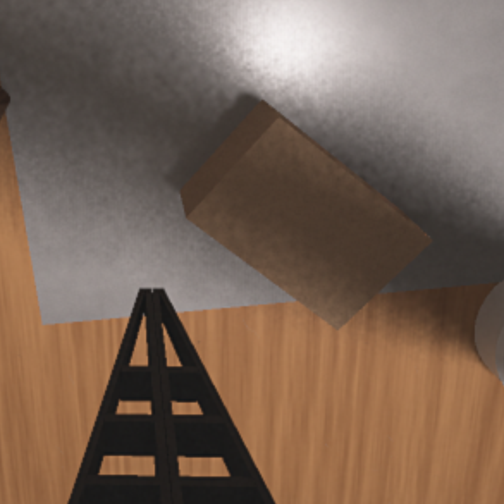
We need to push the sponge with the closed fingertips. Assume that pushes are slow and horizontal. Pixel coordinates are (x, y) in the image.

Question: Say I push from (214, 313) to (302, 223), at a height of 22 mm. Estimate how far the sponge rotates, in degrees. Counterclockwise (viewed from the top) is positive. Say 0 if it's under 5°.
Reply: 0
